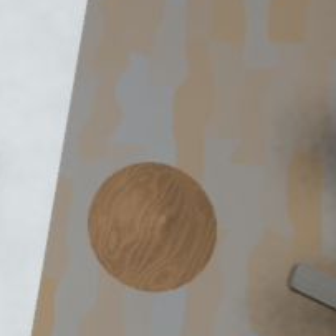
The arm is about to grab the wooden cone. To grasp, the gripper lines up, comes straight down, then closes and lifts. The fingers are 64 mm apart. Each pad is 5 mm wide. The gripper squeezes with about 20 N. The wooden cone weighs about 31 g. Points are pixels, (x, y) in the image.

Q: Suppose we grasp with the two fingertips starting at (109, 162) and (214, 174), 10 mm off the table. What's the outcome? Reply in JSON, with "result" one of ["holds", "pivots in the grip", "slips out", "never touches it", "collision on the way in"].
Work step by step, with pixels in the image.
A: Way in: clear.
Between the pads: nothing. They close 3 mm short of it.
Answer: {"result": "never touches it"}
